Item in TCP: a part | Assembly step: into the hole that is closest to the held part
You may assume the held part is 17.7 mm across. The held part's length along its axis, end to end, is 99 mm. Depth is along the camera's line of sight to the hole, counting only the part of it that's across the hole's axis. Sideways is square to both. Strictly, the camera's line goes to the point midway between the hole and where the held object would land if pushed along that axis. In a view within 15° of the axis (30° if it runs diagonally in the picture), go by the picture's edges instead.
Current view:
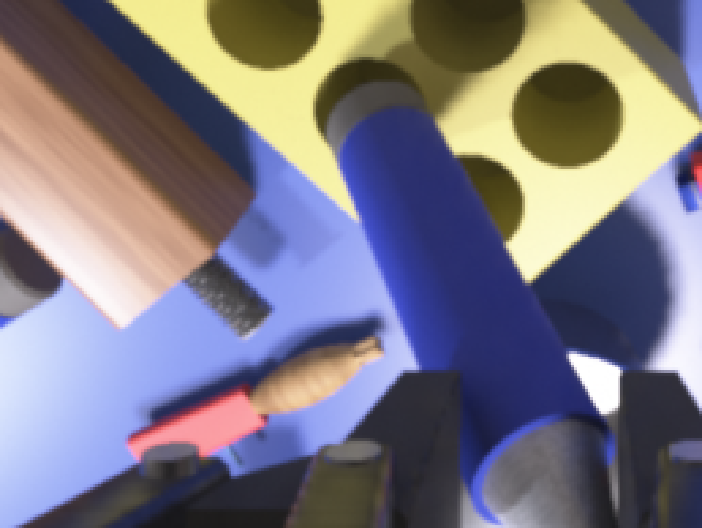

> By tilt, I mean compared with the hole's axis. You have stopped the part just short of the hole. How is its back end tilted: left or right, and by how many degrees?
Right, 27°
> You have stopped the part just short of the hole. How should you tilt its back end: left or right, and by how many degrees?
Left, 27°
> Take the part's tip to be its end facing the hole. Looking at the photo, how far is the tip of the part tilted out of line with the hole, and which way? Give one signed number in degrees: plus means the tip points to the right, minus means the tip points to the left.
-27°
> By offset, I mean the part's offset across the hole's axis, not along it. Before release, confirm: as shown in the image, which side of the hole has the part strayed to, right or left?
Right
